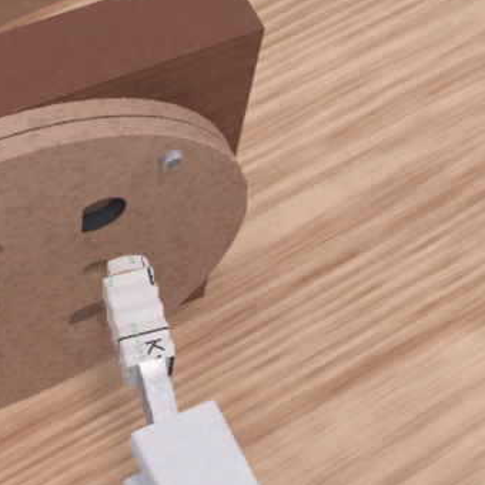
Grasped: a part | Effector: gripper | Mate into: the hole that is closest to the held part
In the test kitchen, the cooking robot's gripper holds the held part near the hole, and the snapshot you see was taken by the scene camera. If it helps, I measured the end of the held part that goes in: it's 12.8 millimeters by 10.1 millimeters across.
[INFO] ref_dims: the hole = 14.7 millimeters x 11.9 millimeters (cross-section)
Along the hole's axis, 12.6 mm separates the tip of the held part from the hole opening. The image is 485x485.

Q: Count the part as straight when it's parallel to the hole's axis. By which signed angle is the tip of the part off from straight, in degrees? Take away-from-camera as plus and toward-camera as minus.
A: -5°
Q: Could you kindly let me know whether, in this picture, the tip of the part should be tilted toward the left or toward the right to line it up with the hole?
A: The tip should be tilted toward the left.
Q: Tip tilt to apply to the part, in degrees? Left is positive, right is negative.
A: +11°
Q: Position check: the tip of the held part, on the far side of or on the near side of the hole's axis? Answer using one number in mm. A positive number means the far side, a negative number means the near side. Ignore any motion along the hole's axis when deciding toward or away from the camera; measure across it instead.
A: 4.5
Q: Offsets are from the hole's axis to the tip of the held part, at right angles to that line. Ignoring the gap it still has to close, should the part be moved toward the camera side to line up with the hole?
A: Yes
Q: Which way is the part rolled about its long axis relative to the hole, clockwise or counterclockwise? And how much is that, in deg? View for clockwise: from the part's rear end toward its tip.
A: counterclockwise, 5°
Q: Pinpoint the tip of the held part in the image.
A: (121, 265)
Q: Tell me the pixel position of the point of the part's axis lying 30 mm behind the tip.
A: (153, 383)
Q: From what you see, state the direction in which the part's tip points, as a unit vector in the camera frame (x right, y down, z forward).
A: [-0.25, -0.88, 0.40]
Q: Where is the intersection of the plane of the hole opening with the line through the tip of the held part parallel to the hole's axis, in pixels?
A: (100, 222)
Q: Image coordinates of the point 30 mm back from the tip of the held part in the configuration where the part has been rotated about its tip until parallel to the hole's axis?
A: (173, 371)
